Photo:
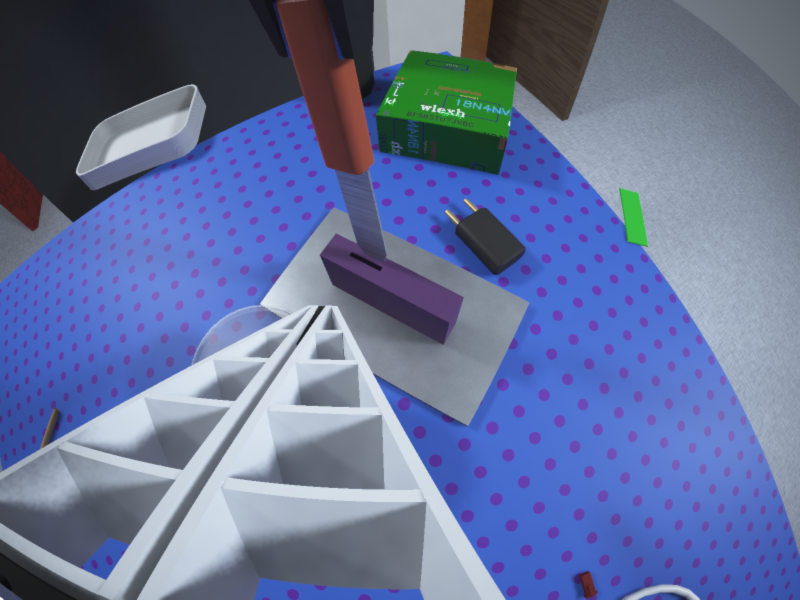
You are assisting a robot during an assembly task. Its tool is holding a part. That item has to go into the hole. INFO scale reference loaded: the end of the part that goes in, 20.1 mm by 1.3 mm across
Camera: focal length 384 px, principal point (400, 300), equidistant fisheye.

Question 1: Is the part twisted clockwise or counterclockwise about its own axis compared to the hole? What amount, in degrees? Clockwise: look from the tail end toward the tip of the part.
0°
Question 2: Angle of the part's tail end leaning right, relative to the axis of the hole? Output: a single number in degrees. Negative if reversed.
-3
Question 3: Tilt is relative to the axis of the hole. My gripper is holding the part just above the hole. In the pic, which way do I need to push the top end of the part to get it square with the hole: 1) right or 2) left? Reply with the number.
1
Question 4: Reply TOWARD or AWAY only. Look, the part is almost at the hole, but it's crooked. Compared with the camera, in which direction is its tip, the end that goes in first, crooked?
TOWARD
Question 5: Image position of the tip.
(374, 257)
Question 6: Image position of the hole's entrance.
(365, 261)
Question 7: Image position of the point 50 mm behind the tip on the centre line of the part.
(357, 193)
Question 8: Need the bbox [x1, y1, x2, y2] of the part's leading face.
[364, 253, 384, 261]
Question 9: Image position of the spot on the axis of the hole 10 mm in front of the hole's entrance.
(363, 252)
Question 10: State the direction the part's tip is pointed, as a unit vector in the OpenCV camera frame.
[0.12, 0.54, 0.83]
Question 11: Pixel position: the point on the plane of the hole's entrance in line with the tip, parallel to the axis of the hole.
(375, 259)
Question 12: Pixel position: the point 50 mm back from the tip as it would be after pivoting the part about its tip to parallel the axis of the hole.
(365, 205)
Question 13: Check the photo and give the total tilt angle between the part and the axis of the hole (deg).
11°
